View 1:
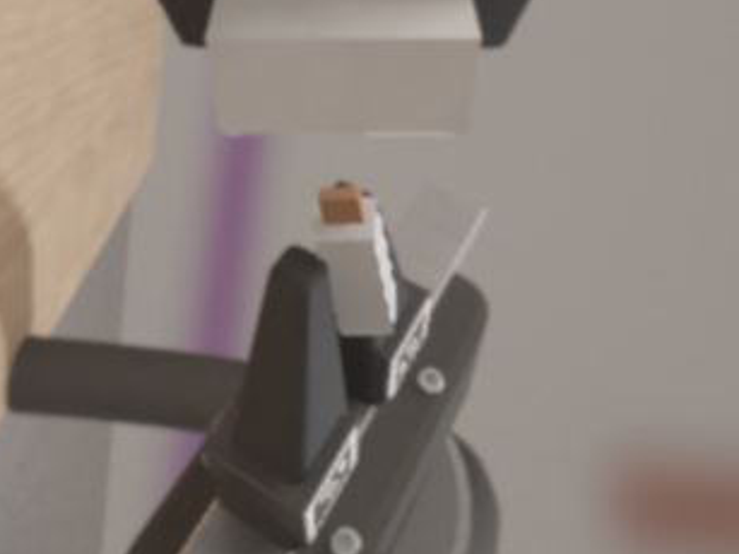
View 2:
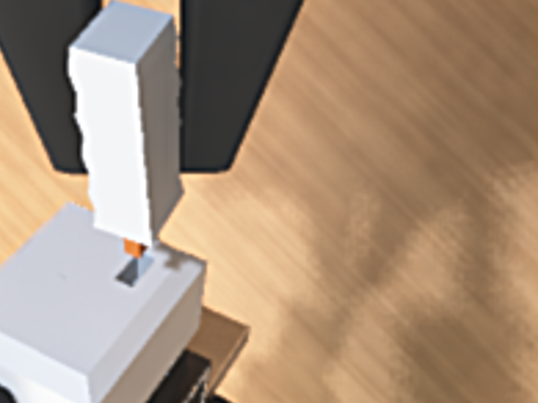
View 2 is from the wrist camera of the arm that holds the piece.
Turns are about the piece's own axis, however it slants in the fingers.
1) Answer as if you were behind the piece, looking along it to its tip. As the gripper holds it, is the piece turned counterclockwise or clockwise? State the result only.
Clockwise

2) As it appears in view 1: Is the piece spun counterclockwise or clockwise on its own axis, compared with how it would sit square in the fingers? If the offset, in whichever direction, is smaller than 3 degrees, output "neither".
Counterclockwise

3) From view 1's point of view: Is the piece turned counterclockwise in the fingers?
Yes

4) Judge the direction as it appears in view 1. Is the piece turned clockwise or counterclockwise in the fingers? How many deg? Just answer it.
Counterclockwise, 27 degrees
